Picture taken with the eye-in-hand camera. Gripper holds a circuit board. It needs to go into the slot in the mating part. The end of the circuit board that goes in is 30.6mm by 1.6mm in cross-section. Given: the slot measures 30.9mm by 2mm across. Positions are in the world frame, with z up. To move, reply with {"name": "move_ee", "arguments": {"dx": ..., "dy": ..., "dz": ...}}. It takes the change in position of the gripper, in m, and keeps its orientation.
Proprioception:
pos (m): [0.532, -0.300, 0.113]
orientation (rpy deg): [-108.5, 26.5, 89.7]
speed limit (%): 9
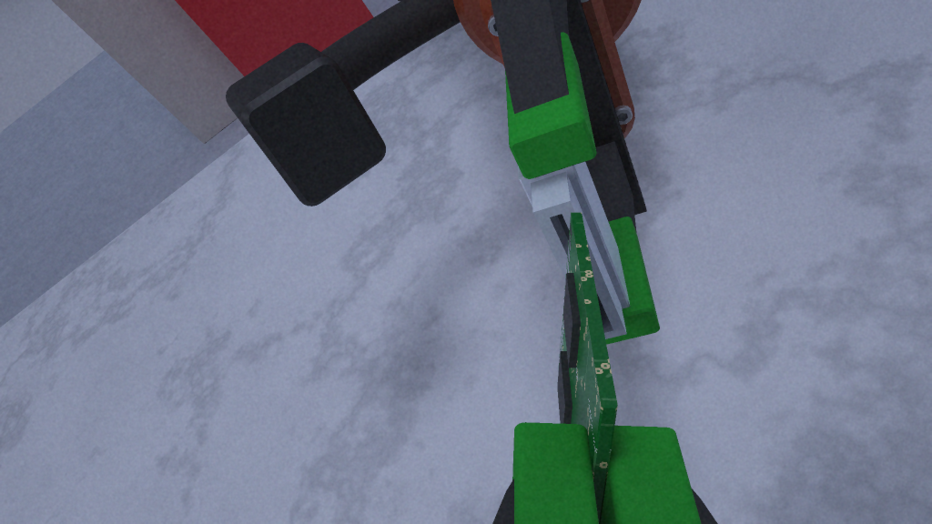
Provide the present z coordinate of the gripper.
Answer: 0.113
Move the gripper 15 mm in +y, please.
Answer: {"name": "move_ee", "arguments": {"dx": 0.000, "dy": 0.015, "dz": 0.000}}
